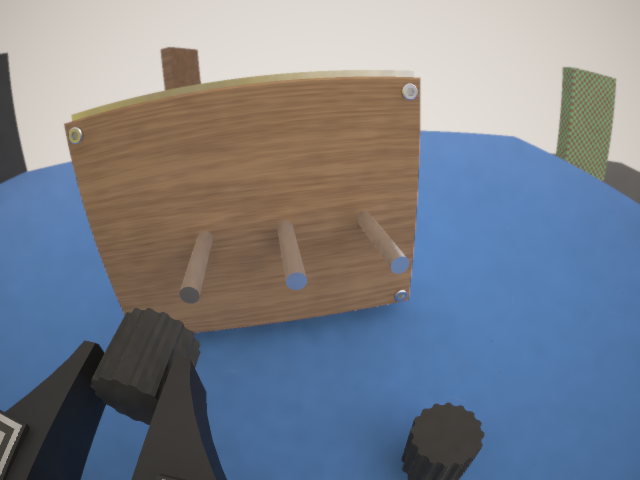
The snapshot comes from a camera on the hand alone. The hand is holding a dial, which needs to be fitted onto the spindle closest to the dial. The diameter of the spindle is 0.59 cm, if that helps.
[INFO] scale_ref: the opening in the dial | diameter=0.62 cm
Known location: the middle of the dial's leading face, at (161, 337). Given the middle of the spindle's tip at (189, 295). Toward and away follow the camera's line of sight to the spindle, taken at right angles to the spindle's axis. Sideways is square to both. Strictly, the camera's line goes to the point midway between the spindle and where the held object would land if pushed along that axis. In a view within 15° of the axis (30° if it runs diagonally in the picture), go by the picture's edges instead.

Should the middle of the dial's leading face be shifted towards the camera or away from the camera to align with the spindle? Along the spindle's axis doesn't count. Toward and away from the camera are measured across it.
towards

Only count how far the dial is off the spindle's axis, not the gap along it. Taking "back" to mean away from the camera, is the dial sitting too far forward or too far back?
too far back

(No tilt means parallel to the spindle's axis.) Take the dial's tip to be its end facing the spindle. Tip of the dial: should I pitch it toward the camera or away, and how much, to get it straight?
Away, 13°

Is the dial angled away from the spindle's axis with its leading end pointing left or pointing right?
right

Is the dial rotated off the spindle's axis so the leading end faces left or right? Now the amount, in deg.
right, 7 deg
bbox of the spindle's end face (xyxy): [179, 286, 199, 303]
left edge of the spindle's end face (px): (179, 292)
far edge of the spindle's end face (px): (187, 303)
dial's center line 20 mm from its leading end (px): (134, 402)
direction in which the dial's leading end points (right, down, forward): [0.03, -0.57, 0.82]
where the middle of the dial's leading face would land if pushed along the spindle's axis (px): (169, 307)
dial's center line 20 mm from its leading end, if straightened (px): (145, 397)
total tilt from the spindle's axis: 14 deg
